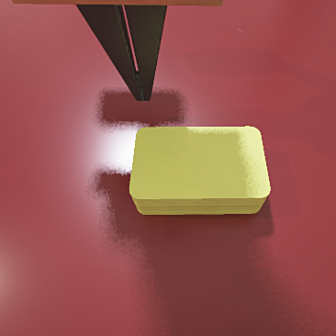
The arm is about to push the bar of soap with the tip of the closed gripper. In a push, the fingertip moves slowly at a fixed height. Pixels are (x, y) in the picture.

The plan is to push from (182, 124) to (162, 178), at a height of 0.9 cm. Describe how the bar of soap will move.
It slides, and turns counterclockwise by about 30° (seen from above).
